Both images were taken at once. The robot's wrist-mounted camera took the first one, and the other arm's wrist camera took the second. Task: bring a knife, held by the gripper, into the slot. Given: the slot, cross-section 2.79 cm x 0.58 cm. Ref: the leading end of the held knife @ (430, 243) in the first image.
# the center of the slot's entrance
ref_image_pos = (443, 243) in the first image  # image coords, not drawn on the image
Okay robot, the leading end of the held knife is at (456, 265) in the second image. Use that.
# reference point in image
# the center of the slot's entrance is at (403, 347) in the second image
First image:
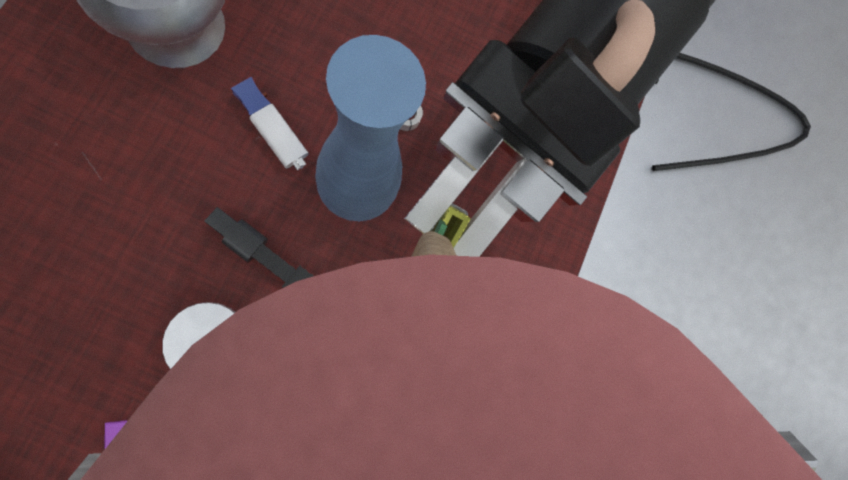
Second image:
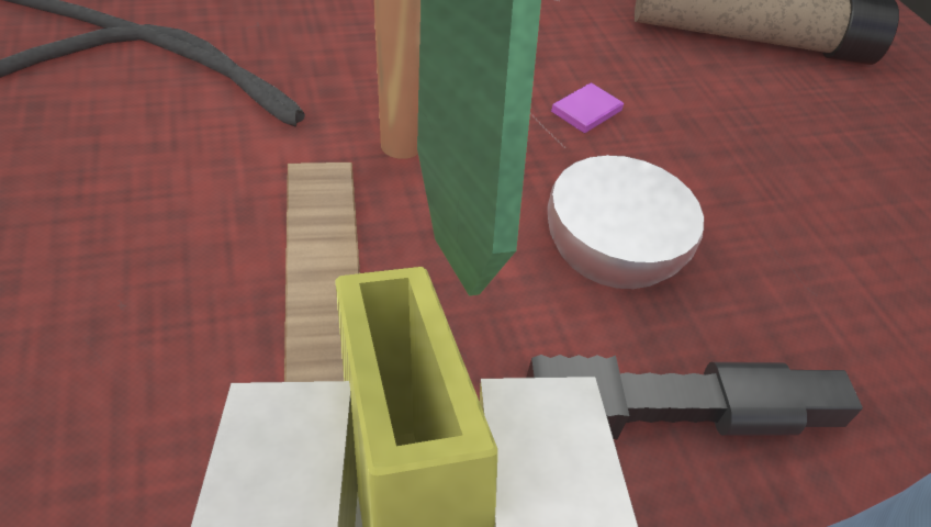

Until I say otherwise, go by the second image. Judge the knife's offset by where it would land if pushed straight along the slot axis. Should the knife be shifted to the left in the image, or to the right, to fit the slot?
It should be shifted to the left.

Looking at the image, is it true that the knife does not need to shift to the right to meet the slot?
Yes

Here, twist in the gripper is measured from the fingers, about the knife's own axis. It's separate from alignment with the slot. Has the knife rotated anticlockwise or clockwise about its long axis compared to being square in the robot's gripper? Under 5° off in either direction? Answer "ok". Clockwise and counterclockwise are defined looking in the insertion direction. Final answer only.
Clockwise

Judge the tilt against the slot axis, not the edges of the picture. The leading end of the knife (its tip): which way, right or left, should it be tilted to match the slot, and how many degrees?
Right, 2.7°

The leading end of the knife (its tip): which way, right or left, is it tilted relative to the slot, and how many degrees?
Left, 2.7°

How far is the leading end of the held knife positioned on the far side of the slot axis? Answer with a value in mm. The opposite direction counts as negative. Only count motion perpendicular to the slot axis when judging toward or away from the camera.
+3.2

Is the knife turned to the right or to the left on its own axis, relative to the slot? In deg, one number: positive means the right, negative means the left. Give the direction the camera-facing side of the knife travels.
+4.4

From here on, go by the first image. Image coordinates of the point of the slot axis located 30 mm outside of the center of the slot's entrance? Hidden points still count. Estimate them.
(447, 253)

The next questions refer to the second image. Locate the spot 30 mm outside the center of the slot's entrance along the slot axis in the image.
(391, 49)

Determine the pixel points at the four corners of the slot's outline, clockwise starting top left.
(359, 283), (408, 277), (463, 435), (396, 446)

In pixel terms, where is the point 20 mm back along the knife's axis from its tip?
(466, 68)

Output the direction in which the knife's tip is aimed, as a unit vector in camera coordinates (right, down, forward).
[-0.06, 0.87, 0.48]

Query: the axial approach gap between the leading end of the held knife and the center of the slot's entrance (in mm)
7.7 mm

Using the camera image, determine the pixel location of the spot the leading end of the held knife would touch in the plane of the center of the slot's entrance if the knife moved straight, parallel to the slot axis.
(455, 328)

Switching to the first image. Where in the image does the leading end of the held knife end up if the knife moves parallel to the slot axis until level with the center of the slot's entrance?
(430, 241)

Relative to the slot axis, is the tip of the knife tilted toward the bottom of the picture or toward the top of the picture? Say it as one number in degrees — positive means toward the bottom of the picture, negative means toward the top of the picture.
+2.1

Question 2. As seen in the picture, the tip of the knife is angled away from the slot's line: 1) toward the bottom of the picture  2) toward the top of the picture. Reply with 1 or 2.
1
